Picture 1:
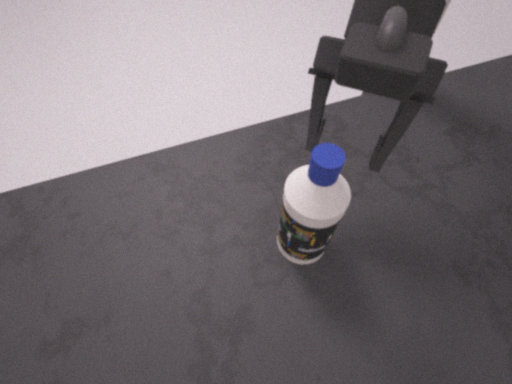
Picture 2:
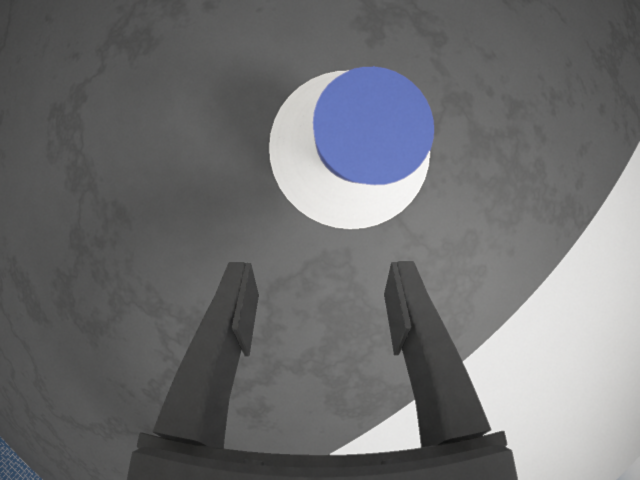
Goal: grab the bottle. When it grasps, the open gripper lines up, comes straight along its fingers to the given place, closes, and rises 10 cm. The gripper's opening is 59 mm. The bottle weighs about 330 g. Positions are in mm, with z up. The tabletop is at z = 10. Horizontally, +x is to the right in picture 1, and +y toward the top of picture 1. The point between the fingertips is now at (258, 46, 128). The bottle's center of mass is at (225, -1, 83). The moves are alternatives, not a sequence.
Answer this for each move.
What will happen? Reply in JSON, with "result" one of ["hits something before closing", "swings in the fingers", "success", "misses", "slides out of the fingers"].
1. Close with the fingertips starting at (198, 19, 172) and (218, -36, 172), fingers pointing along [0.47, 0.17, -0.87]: {"result": "slides out of the fingers"}
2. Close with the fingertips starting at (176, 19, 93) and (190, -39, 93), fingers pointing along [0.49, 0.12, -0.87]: {"result": "misses"}
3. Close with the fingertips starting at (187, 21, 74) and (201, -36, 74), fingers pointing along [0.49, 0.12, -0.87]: {"result": "slides out of the fingers"}
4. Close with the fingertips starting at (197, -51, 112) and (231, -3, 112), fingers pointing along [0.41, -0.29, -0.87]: {"result": "hits something before closing"}
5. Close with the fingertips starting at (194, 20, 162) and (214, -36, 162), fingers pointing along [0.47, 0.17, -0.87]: {"result": "slides out of the fingers"}
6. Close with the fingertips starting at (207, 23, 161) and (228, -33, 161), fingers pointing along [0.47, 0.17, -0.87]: {"result": "success"}
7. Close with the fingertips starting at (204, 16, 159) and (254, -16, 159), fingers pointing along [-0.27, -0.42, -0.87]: {"result": "success"}
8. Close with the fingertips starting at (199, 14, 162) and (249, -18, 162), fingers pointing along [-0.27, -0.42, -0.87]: {"result": "success"}
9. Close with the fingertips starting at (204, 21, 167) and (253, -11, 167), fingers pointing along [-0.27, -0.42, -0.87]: {"result": "success"}
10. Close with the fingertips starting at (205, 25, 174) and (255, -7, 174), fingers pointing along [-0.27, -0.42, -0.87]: {"result": "success"}
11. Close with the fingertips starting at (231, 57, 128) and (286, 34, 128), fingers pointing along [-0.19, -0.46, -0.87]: {"result": "misses"}
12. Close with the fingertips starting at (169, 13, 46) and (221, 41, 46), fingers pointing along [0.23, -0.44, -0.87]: {"result": "hits something before closing"}
